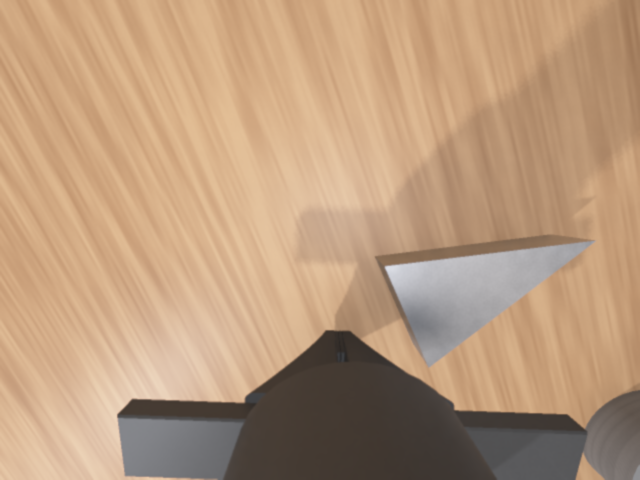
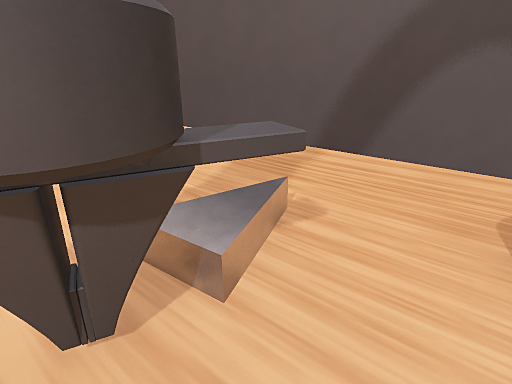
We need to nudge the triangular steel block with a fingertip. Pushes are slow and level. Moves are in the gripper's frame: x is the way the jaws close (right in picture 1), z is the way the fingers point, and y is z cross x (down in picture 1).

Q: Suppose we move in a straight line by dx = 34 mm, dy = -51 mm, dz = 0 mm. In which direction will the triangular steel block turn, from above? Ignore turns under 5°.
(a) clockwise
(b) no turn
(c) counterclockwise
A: a
